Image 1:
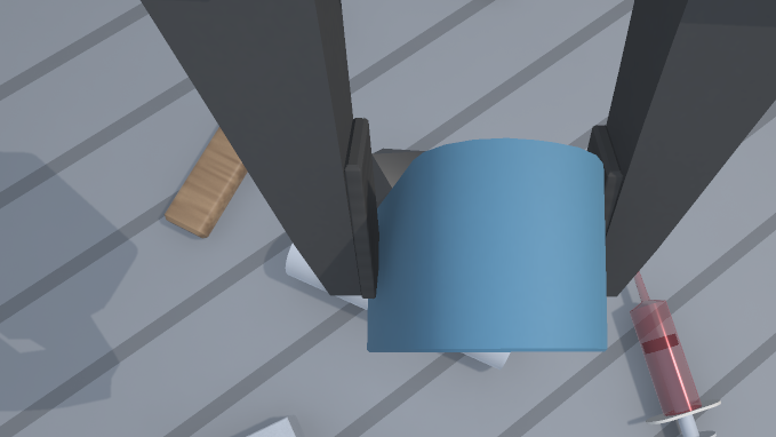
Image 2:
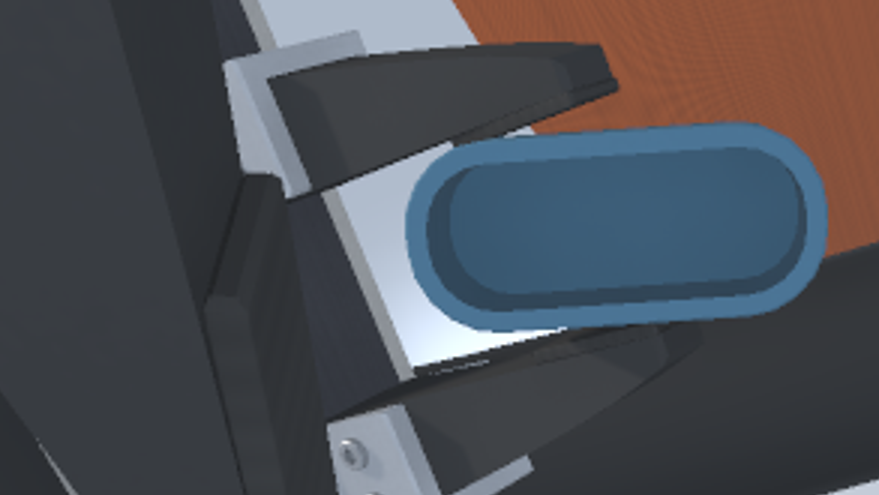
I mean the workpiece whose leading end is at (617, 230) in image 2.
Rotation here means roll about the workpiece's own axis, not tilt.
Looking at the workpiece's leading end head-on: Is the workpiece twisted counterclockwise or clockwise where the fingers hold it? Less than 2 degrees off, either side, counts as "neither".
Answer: clockwise

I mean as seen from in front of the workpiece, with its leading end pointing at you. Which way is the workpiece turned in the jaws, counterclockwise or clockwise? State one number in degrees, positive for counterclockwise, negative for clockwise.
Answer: -15
